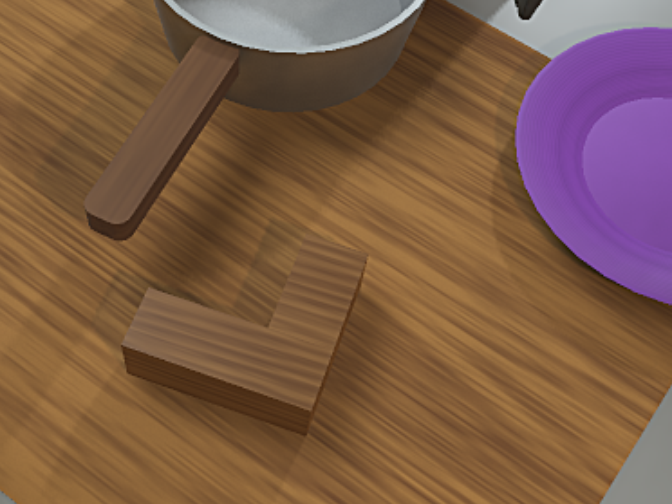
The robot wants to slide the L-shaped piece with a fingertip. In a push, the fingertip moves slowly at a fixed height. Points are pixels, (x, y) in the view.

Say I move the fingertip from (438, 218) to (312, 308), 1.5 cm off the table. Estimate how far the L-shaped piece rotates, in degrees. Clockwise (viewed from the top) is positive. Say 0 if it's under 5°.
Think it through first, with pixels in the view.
In the view, it goes mostly left.
The center of mass is at (261, 340).
The push's line passes through the center of mass.
Pushing left, through the center of mass, slides it with almost no turn.
Answer: 0
